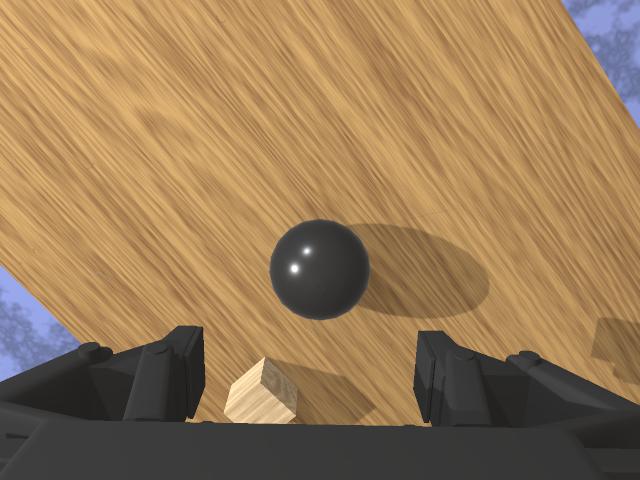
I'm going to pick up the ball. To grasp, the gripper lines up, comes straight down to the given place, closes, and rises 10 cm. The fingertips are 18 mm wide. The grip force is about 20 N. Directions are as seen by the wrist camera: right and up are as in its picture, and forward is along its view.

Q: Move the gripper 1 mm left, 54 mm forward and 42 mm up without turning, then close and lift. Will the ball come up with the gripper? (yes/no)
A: no
